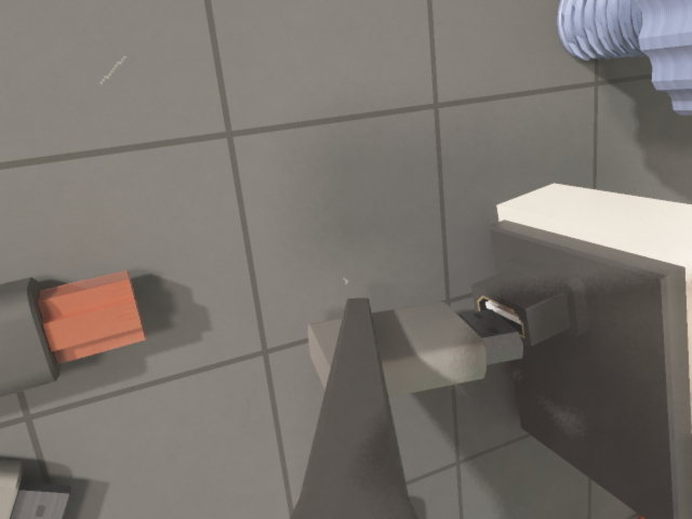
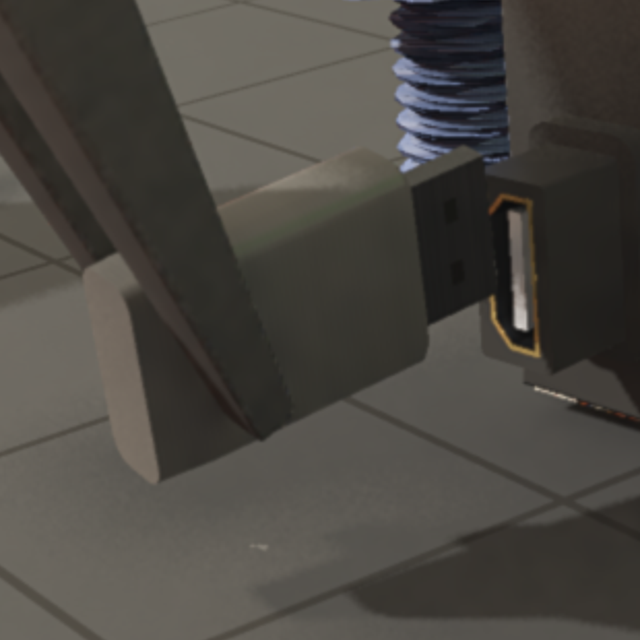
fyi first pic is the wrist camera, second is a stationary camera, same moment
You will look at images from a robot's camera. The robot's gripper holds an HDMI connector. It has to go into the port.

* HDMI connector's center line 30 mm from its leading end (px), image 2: (193, 344)
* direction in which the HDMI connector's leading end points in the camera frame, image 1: [0.96, -0.13, 0.24]
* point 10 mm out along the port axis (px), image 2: (435, 306)
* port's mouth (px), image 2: (512, 273)
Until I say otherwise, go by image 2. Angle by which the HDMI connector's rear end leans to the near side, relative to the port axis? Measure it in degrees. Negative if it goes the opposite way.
-13
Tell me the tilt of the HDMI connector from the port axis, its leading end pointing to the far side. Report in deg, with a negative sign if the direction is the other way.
-13
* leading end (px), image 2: (476, 215)
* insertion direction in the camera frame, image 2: [0.78, -0.25, 0.57]
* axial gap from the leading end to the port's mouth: 3.7 mm
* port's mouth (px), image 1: (499, 314)
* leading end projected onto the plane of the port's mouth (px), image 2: (504, 204)
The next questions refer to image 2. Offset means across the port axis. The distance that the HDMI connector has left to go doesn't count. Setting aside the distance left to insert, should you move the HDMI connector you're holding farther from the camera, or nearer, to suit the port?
Farther
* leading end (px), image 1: (504, 329)
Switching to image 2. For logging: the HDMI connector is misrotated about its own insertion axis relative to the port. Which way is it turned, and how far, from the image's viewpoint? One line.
clockwise 6 degrees
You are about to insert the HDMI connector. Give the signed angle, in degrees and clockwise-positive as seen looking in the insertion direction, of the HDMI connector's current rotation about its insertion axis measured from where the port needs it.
+6°
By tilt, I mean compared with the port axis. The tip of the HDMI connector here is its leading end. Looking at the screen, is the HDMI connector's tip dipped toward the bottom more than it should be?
No
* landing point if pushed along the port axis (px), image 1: (519, 322)
